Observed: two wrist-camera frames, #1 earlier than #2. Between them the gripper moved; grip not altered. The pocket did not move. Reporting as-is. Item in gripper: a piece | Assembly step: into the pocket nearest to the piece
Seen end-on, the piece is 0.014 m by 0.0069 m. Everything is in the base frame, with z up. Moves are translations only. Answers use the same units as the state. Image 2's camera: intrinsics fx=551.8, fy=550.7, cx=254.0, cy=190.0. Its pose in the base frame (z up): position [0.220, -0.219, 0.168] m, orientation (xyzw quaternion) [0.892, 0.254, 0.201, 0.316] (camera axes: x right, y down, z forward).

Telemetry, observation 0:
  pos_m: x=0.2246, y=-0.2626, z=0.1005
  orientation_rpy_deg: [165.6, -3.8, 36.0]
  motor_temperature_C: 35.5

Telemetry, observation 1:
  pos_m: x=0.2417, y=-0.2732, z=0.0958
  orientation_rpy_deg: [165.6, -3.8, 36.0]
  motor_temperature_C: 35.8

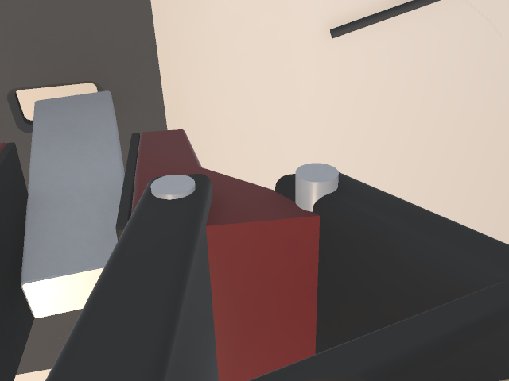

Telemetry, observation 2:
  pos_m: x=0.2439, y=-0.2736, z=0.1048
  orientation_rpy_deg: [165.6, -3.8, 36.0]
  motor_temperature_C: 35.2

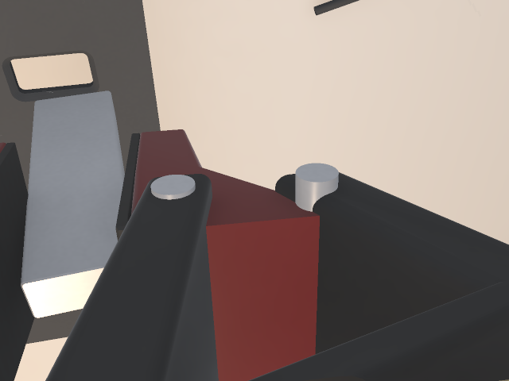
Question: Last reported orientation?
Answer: [165.6, -3.8, 36.0]
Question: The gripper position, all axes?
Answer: x=0.2439, y=-0.2736, z=0.1048
